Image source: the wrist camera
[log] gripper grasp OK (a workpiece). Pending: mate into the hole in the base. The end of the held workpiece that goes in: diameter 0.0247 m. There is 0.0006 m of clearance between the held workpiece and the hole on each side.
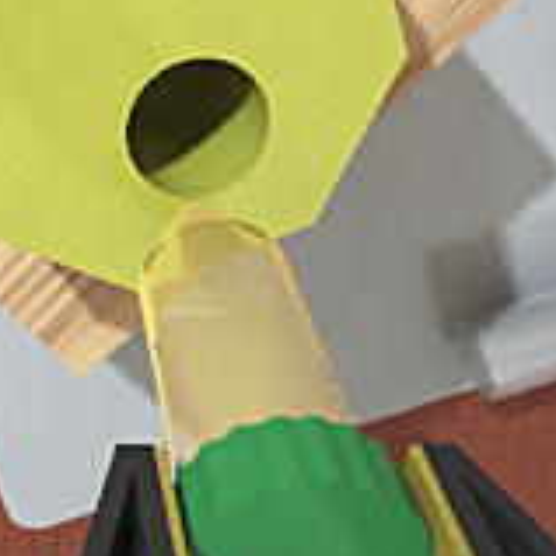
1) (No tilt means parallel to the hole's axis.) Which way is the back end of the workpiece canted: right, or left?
It's canted left.
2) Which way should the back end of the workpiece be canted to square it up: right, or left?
It should be canted right.
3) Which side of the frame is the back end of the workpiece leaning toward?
Left
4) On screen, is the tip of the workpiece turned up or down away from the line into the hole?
up
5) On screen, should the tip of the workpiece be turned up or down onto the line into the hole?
down
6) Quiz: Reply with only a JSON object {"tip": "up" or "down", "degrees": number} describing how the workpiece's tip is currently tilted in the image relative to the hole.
{"tip": "up", "degrees": 7.4}
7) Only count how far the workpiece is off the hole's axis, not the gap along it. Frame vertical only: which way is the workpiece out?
Toward the bottom
